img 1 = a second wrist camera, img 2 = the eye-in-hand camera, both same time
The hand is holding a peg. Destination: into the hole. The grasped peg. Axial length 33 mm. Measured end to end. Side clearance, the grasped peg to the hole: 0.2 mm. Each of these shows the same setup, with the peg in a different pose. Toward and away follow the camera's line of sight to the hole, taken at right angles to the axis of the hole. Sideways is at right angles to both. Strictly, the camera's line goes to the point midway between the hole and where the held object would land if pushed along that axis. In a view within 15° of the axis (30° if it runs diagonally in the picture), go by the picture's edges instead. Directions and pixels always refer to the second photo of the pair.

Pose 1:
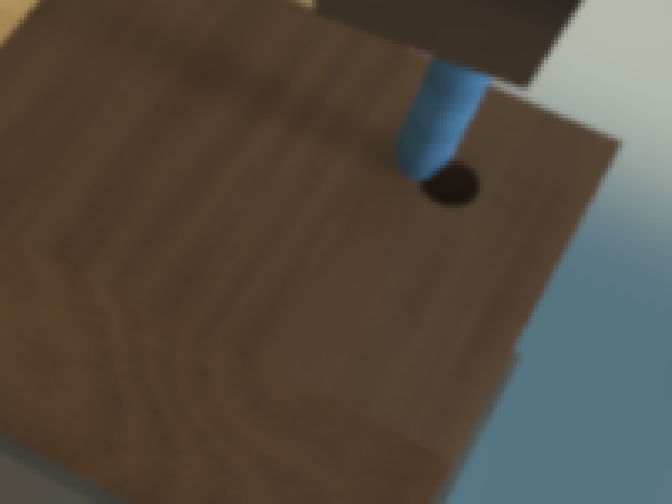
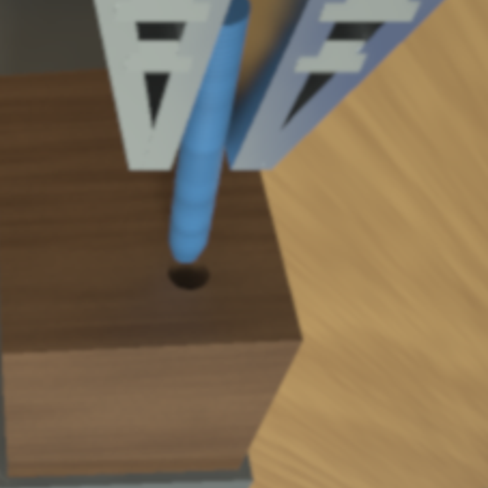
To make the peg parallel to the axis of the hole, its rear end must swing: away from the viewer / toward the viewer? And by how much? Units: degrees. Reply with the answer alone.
away, 6°

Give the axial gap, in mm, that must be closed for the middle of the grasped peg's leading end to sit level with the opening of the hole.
0 mm

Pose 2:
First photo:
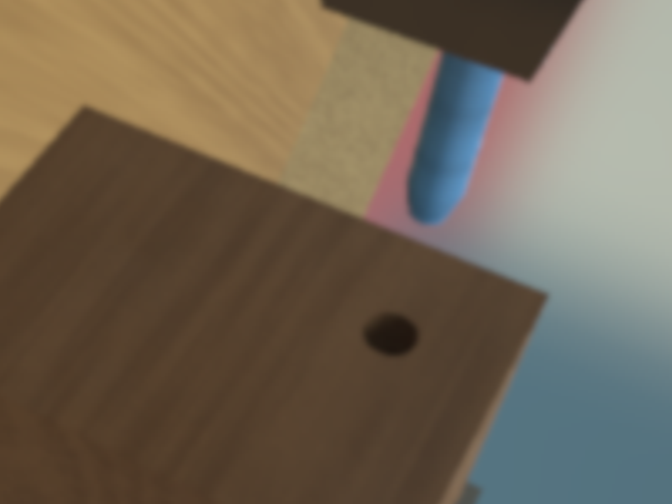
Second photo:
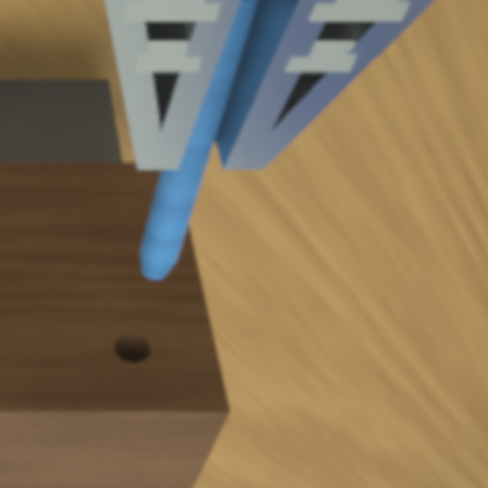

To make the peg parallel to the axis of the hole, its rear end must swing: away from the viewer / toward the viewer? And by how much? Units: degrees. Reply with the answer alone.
0°

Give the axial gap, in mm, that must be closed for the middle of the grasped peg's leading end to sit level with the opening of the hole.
14 mm

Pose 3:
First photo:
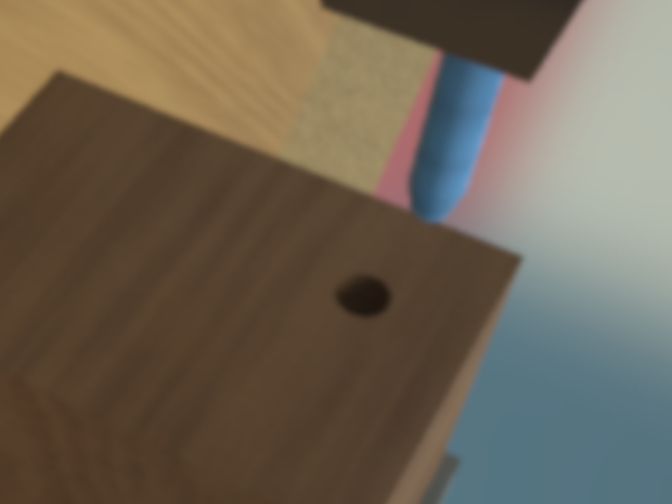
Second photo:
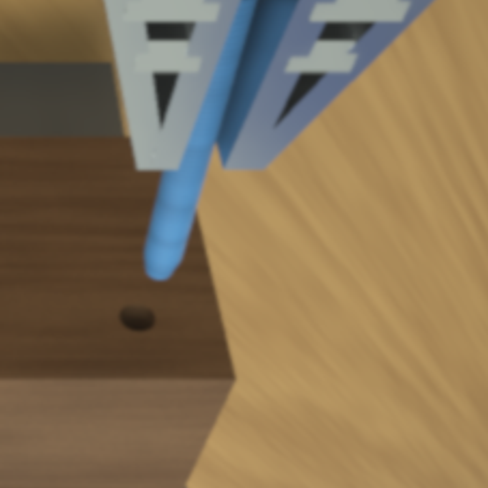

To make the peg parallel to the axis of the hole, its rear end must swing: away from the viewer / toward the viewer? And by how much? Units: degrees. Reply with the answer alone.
0°

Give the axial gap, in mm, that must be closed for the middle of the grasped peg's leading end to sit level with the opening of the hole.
12 mm

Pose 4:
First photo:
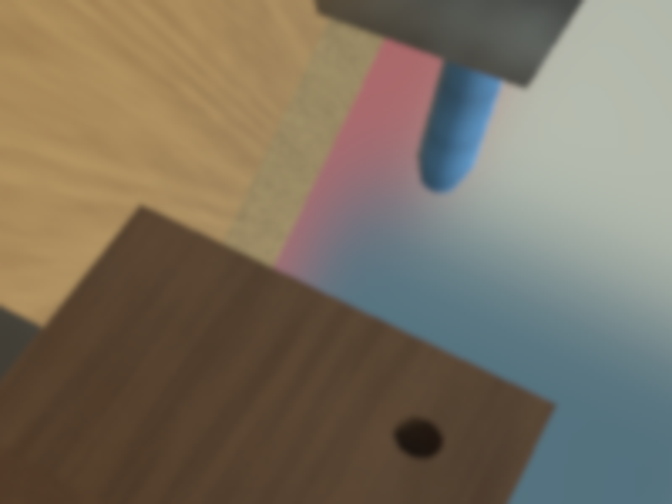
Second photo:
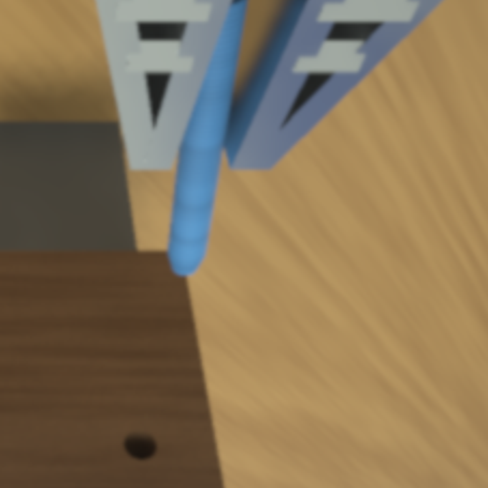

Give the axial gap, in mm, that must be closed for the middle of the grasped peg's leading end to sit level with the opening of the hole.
30 mm

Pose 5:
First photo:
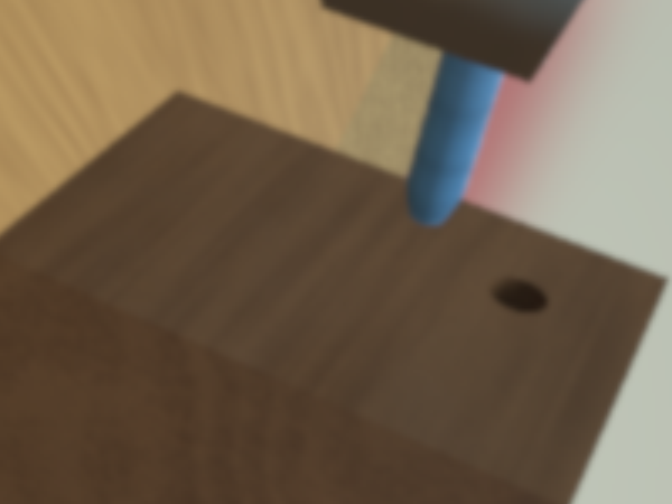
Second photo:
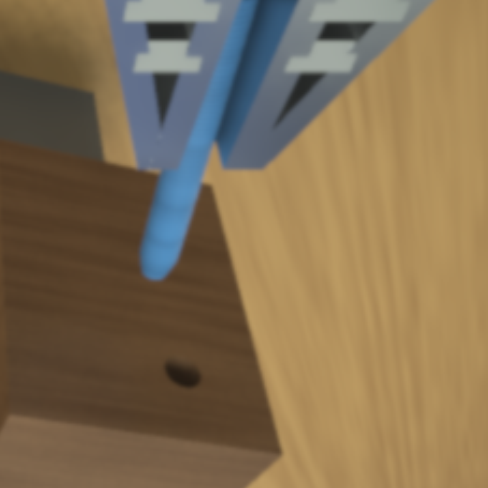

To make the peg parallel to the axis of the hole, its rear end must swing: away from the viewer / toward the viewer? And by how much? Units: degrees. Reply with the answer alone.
away, 9°

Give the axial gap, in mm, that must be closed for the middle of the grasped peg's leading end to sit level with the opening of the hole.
7 mm

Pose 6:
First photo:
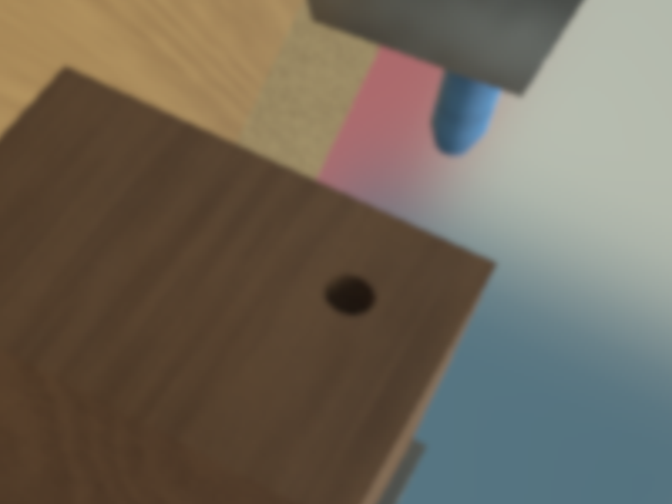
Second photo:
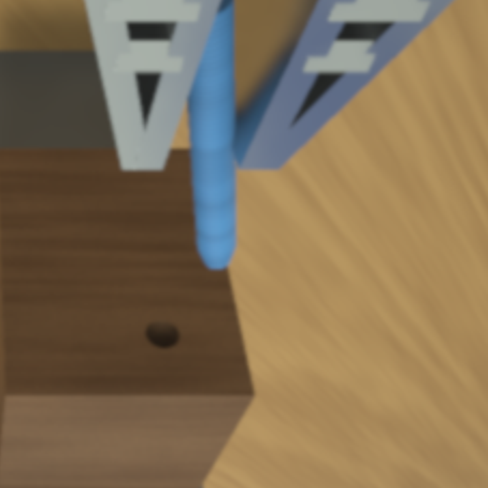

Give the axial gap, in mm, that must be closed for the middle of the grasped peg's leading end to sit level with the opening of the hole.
19 mm
